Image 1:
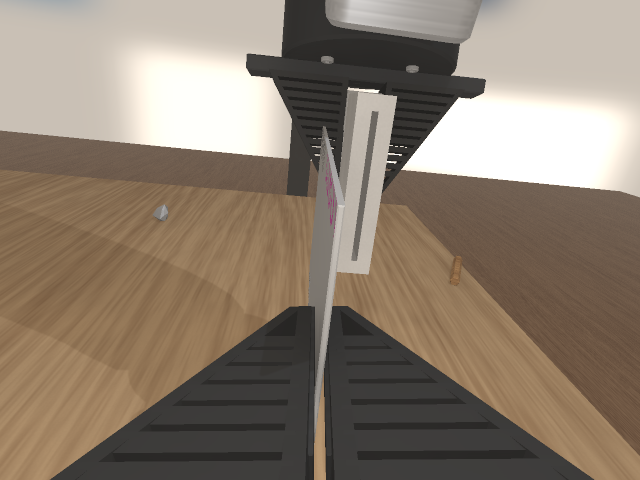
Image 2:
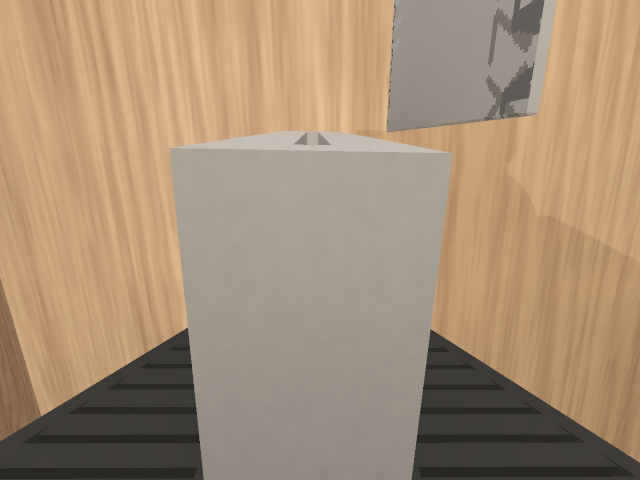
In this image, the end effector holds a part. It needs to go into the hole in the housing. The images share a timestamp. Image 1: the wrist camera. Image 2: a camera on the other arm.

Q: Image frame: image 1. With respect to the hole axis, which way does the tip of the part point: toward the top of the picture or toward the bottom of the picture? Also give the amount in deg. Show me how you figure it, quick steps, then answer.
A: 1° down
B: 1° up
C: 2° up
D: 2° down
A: Tip at x=316, y=203
50 mm back along its center line: x=317, y=267
If it were straight, that would be at x=318, y=259
The difference has a component of 7.3 px toward the bottom of the picture
At about 3.86 px/mm, that's 7.3 / 3.86 = 1.9 mm
Its tail end leans asin(1.9 / 50) = 2° that way, so its tip points toward the top of the picture
So: C
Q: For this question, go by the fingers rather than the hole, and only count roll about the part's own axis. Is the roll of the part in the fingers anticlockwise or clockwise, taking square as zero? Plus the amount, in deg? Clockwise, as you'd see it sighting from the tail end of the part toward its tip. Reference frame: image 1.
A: clockwise, 6°
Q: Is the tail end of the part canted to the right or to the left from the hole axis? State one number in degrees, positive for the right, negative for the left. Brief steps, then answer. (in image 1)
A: Tip at x=316, y=203
50 mm back along its center line: x=317, y=267
If it were straight, that would be at x=318, y=259
The difference has a component of 0.3 px to the left
At about 4.24 px/mm, that's 0.3 / 4.24 = 0.1 mm
Its tail end leans asin(0.1 / 50) = 0° that way
So: 0
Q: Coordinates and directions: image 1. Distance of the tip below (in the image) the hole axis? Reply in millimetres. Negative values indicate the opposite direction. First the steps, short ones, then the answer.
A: Tip at x=316, y=203, hole at x=363, y=191
Gap along the axis ≈ 1.2 mm
Pushed straight in, it lands at x=316, y=202
Its miss has a component of 10.4 px toward the bottom of the picture
Scale that way ≈ 2.67 px/mm
Offset = 10.4 / 2.67 = 3.9 mm
So: 3.9
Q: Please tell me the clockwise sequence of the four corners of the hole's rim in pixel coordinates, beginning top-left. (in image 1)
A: x=371, y=111, x=378, y=111, x=357, y=260, x=351, y=260
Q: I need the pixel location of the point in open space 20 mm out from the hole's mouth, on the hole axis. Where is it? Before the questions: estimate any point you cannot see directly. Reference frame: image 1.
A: x=372, y=206
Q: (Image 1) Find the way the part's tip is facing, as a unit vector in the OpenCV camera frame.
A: [-0.01, -0.40, 0.92]
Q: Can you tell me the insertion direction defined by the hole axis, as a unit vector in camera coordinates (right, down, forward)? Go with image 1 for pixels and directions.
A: [-0.01, -0.36, 0.93]
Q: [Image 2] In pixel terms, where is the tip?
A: x=425, y=127
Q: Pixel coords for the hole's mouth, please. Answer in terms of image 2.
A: x=312, y=134
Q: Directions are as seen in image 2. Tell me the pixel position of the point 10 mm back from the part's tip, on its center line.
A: x=431, y=53
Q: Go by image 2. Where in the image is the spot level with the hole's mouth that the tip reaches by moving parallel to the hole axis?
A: x=424, y=136
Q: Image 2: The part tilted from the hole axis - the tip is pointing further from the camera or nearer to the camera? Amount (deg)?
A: nearer, 2°
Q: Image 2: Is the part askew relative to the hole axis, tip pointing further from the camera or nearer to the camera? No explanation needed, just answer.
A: nearer
